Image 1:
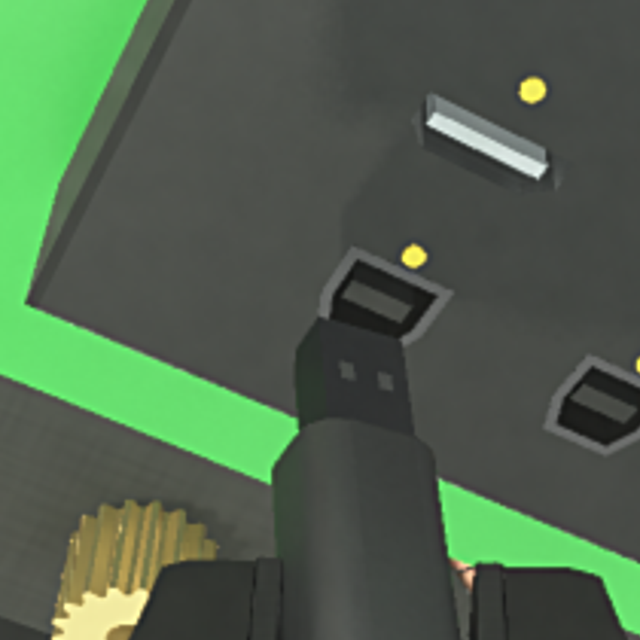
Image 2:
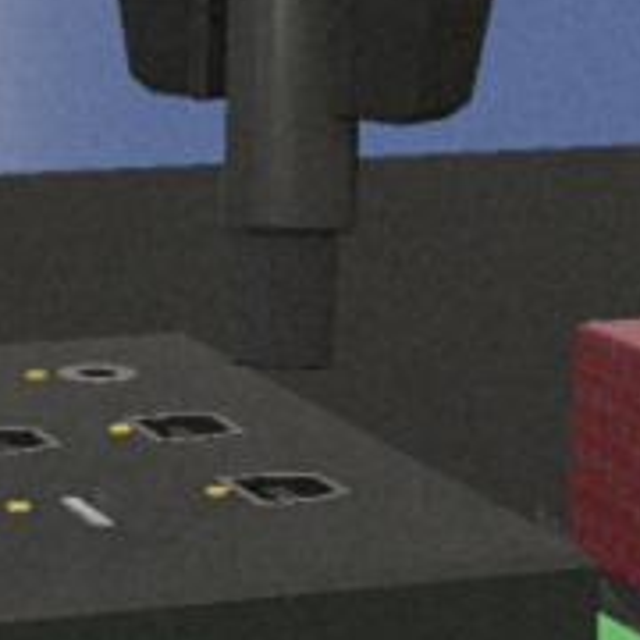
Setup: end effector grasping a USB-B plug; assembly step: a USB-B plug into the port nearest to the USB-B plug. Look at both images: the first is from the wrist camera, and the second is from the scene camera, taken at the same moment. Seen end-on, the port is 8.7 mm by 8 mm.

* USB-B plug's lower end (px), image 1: (341,353)

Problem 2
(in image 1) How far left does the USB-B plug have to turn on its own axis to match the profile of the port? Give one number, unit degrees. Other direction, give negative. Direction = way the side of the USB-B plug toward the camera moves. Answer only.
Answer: -2
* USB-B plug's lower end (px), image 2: (284,367)
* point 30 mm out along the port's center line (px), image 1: (371,535)
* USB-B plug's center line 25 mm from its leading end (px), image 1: (365,593)
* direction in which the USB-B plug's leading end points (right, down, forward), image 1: [-0.03, -0.80, 0.61]
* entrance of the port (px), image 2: (286,487)
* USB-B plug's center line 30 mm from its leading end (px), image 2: (294,35)
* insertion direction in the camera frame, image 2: [-0.02, 1.00, 0.07]

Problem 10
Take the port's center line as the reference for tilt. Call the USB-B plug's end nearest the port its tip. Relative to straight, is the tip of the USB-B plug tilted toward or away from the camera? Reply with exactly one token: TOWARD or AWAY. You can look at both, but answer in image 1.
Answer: TOWARD

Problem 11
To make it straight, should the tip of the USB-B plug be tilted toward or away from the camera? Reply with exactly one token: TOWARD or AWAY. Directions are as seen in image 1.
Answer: AWAY
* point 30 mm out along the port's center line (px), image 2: (293,165)

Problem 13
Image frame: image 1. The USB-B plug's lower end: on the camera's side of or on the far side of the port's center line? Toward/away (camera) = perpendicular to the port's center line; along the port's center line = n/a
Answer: camera's side

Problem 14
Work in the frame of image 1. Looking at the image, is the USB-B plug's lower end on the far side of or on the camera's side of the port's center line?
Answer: camera's side
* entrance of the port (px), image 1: (376,306)
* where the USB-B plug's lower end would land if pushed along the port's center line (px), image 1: (345,268)
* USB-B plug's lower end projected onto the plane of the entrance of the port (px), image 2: (281,501)
